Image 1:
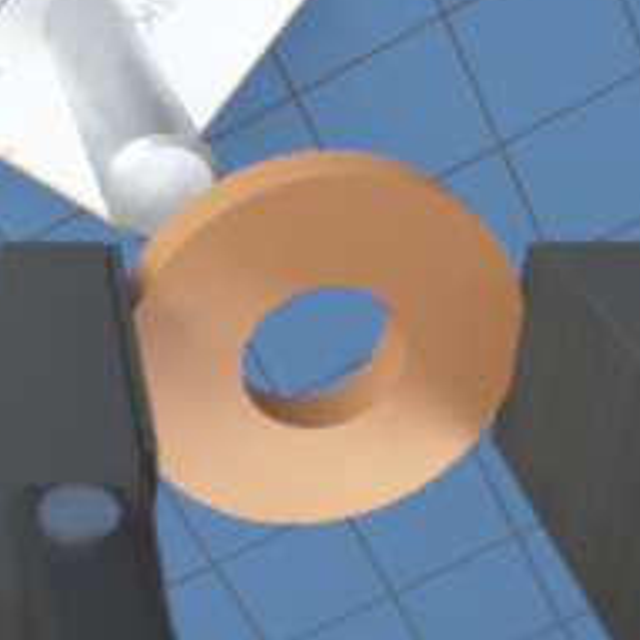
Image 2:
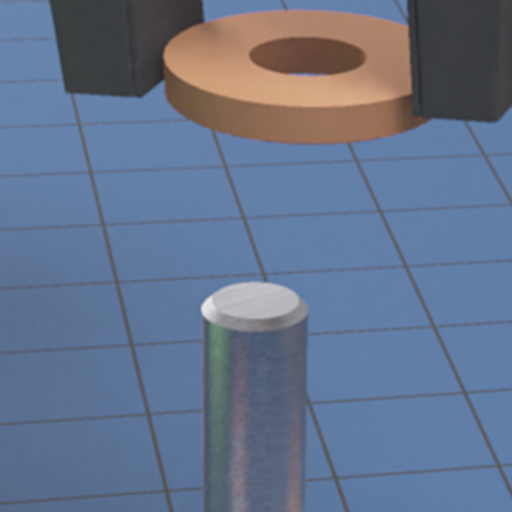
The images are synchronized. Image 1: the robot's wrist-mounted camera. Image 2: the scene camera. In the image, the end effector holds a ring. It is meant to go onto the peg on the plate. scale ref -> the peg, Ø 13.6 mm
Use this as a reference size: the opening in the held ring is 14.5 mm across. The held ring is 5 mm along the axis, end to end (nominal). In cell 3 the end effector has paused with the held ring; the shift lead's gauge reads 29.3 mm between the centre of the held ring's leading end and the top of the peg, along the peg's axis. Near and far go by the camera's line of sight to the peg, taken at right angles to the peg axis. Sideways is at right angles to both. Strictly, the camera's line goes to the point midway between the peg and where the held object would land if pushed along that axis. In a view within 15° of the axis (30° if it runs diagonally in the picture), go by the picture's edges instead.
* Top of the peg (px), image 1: [165, 193]
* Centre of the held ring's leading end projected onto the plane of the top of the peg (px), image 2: [304, 307]
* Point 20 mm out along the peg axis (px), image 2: [256, 156]
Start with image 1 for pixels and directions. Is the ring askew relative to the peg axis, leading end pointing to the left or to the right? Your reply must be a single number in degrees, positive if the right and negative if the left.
0
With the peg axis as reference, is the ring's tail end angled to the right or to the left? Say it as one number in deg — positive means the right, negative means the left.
0
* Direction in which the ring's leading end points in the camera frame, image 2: [-0.07, 0.92, 0.39]
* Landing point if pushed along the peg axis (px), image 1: [224, 188]
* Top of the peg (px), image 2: [255, 300]
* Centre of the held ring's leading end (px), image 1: [305, 328]
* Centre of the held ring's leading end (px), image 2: [307, 93]
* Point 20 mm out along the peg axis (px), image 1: [208, 283]
